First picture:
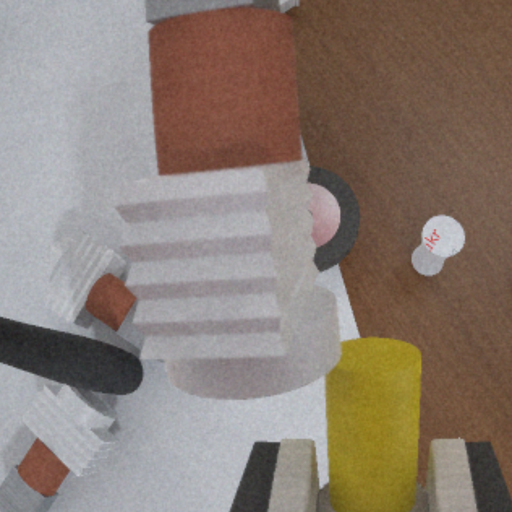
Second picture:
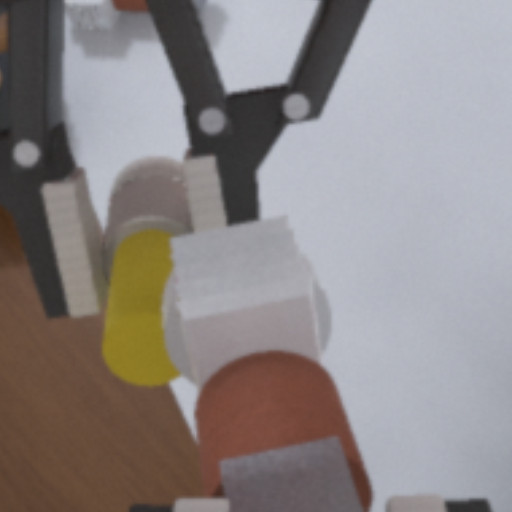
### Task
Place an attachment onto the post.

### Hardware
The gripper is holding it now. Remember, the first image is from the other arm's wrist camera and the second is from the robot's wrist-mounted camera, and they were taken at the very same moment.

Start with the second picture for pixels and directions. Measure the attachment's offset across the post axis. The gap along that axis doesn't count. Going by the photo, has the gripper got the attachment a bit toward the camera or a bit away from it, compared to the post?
A bit toward the camera, 11 mm.

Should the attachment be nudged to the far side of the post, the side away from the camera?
Yes
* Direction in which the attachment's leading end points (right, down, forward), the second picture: [-0.17, -0.41, 0.90]
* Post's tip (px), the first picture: (372, 353)
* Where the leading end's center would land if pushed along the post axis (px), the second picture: (241, 296)
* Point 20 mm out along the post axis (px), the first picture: (372, 228)
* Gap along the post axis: 2 mm
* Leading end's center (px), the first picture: (253, 359)
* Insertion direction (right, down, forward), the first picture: [0.00, 0.98, 0.20]
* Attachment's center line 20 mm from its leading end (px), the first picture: (236, 224)
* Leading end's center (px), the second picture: (242, 303)

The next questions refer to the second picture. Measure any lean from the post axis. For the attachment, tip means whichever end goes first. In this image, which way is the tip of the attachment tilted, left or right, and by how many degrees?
Left, 3 degrees

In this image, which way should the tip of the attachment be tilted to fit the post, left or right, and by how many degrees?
Right, 3 degrees
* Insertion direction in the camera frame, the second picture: [-0.11, -0.44, 0.89]
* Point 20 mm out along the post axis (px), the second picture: (144, 429)

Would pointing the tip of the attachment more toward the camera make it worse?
No
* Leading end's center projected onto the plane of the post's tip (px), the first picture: (254, 371)
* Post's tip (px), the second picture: (148, 350)
